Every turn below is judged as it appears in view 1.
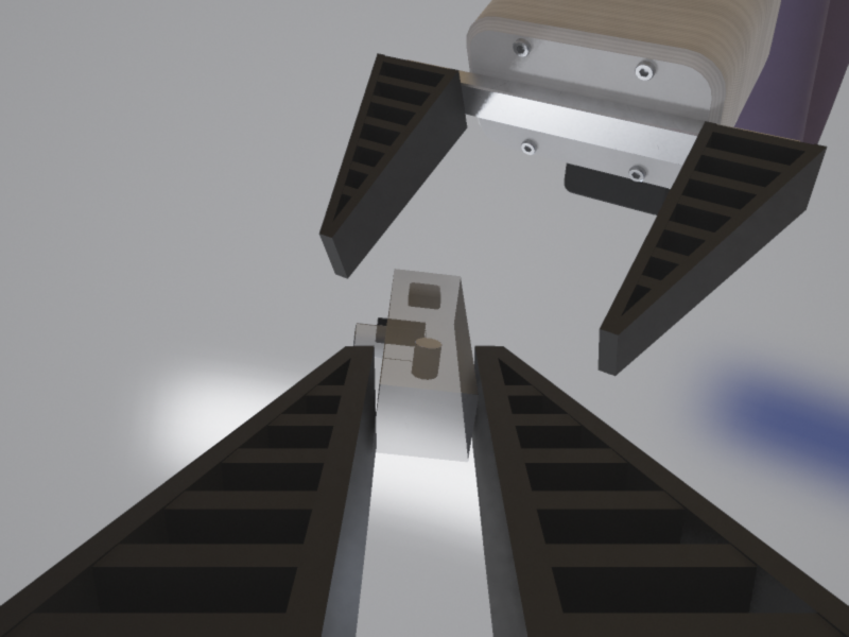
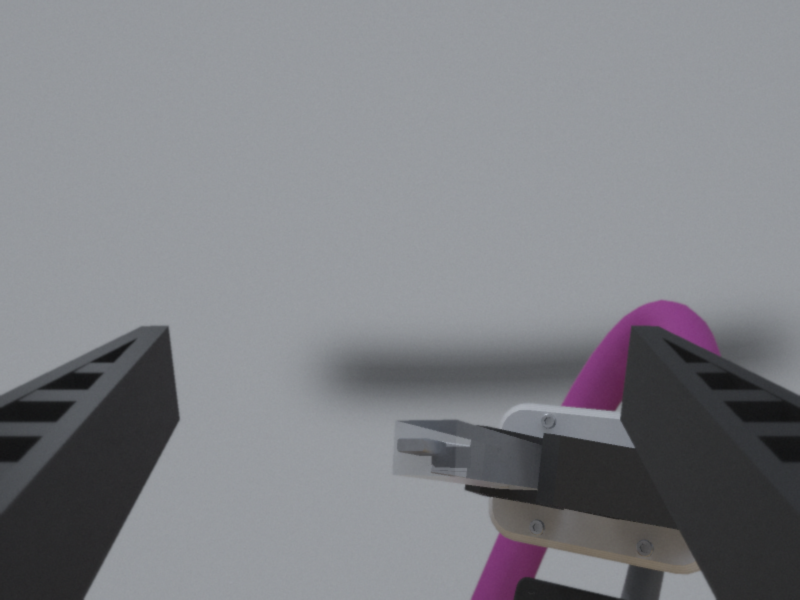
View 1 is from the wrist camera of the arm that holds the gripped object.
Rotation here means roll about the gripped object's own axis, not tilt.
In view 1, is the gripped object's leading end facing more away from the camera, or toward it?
Away
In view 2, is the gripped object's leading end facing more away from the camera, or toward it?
Toward
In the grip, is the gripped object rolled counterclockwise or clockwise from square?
Clockwise
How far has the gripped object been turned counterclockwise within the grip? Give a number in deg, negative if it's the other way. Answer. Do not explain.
-7
